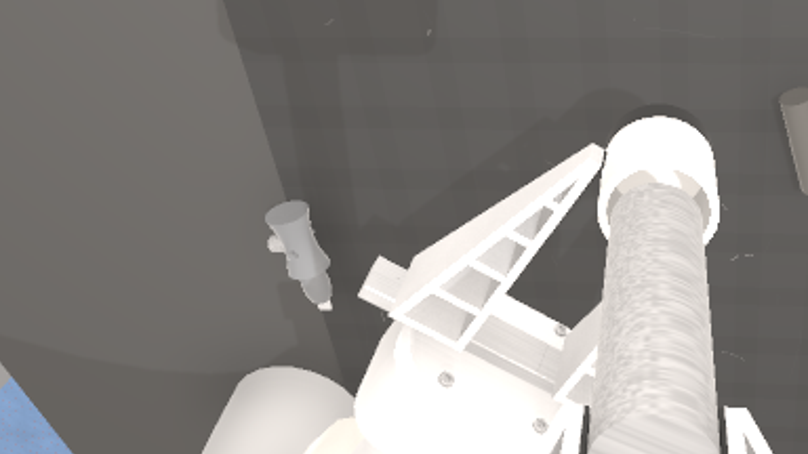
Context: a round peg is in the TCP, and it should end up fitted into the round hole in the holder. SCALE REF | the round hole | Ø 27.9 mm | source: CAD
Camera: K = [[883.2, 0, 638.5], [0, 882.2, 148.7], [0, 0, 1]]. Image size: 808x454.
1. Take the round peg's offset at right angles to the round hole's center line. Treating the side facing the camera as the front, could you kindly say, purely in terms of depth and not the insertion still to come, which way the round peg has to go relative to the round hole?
Toward the back
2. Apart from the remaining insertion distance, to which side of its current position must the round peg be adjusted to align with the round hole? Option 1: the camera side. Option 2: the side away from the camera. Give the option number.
2
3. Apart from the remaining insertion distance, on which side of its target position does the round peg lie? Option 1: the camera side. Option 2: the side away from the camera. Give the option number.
1
